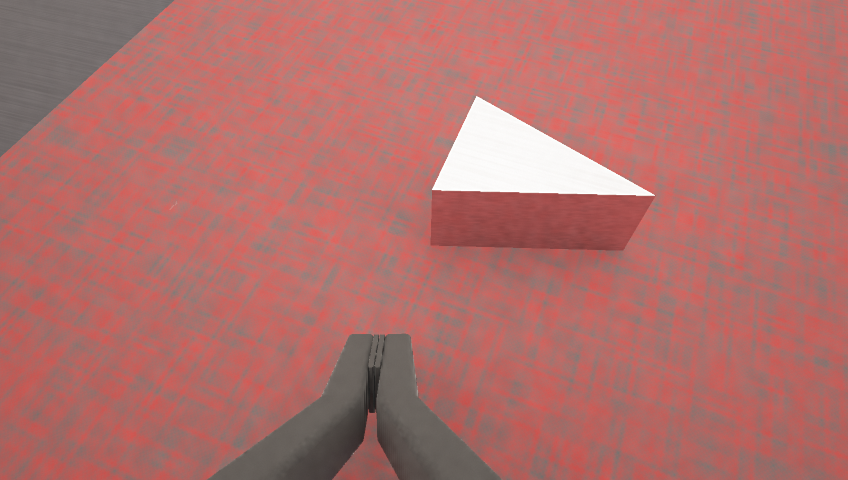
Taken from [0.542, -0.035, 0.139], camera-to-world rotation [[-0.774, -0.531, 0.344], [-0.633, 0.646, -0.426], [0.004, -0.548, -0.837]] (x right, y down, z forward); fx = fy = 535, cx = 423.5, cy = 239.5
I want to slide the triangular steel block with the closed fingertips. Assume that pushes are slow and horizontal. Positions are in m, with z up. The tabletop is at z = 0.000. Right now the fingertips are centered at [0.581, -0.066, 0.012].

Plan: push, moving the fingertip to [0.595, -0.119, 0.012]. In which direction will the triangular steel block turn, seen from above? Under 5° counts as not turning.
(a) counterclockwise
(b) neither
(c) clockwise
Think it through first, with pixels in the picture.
The push goes from [380, 355] to [461, 194].
In the picture, it goes mostly up.
The center of mass is at [512, 188].
The push's line passes left of the center of mass.
Pushing up, left of the center of mass, turns it clockwise.
Answer: c

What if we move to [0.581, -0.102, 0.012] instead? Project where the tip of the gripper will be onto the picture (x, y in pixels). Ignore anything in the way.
[466, 259]
